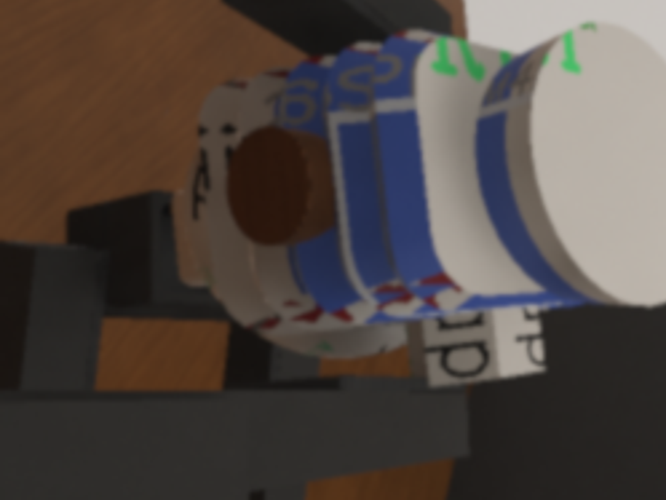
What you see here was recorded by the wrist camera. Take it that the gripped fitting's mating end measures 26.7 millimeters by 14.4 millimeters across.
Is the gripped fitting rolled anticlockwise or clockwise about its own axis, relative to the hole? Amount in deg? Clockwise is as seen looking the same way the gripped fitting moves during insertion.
Anticlockwise, 6°

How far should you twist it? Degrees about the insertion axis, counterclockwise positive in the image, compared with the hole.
-6

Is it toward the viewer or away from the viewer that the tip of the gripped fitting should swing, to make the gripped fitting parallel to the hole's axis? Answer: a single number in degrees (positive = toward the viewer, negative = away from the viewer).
0

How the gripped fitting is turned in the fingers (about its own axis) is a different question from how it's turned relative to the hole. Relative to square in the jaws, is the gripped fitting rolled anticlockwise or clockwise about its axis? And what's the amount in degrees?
Anticlockwise, 6°

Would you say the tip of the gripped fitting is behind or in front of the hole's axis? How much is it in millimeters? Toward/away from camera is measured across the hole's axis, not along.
In front, 14.5 mm

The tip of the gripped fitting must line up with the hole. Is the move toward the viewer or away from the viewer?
Away

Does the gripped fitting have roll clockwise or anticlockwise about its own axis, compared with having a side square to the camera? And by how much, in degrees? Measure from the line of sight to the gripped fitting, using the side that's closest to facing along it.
Clockwise, 10°
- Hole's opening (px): [239, 253]
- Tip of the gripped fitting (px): [255, 239]
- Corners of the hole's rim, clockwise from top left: [161, 200], [306, 220], [307, 299], [161, 291]
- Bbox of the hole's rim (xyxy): [161, 200, 307, 299]
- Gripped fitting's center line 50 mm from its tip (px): [503, 190]
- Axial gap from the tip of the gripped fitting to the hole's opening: 23.4 mm
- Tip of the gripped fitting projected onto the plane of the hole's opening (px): [158, 258]
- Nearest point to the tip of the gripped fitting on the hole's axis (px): [333, 235]
